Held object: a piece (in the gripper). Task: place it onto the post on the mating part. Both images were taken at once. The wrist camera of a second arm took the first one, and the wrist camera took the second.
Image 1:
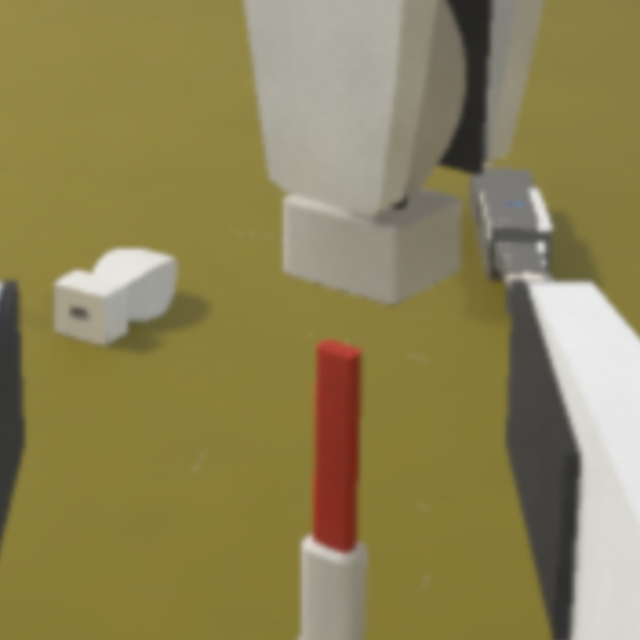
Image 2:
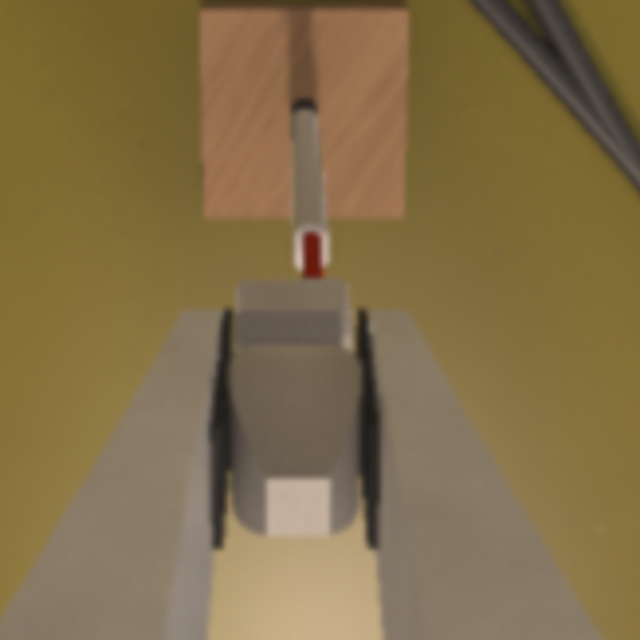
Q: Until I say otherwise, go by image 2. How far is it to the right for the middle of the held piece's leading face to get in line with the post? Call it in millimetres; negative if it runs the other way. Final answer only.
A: 3.4
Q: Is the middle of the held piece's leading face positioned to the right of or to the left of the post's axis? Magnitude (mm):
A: 3.4 mm left
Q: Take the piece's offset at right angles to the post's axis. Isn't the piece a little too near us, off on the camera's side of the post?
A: Yes
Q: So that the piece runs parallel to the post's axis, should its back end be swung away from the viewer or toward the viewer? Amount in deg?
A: 0°
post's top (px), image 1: (339, 348)
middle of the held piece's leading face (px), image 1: (371, 271)
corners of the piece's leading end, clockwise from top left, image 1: (279, 272), (351, 239), (462, 271), (393, 307)
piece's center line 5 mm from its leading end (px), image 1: (371, 235)
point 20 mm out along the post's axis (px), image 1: (342, 202)
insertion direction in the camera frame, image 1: [-0.01, 0.96, 0.27]
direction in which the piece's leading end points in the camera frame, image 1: [0.00, 0.96, 0.28]
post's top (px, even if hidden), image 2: (315, 320)
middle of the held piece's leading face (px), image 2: (291, 337)
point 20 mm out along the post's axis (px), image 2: (318, 385)
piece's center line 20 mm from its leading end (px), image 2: (294, 409)
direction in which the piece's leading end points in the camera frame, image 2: [-0.02, -0.32, 0.95]
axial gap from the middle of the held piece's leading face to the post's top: 10.1 mm
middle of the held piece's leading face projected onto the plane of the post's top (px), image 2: (291, 307)
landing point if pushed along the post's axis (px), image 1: (369, 344)
